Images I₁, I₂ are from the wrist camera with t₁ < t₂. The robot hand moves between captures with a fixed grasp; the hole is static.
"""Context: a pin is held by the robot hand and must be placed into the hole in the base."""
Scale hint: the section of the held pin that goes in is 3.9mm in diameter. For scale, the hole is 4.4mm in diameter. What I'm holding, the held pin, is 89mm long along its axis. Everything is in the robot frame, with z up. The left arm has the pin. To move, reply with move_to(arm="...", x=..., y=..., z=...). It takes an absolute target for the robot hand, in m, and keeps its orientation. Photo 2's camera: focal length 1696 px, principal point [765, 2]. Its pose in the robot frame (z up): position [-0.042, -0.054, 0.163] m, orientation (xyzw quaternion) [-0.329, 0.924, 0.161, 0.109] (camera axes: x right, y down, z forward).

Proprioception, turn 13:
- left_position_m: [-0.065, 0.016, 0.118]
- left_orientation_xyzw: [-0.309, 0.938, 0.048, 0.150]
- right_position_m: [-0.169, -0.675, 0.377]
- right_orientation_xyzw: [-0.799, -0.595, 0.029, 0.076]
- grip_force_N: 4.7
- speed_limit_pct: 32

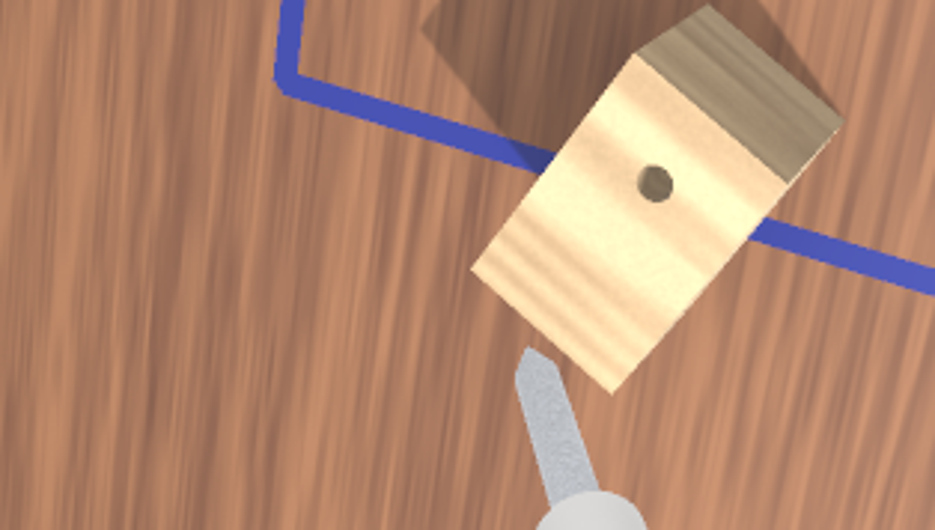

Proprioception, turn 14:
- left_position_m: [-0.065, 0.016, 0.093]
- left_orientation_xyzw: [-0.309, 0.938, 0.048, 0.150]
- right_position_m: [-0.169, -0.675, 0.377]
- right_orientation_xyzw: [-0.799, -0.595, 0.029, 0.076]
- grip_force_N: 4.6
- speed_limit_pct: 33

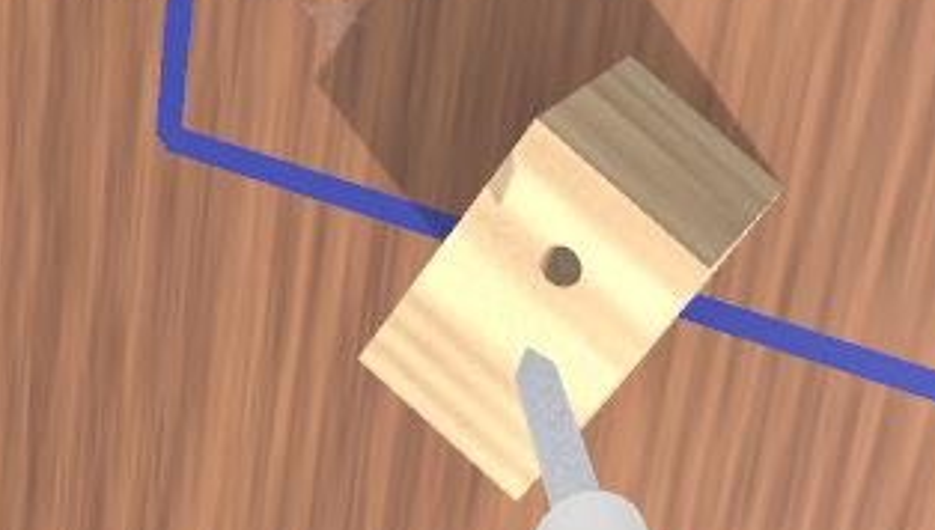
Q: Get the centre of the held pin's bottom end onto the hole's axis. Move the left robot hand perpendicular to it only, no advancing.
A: move_to(arm="left", x=-0.062, y=0.014, z=0.093)
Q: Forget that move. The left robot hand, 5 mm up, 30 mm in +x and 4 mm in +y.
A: move_to(arm="left", x=-0.035, y=0.020, z=0.098)
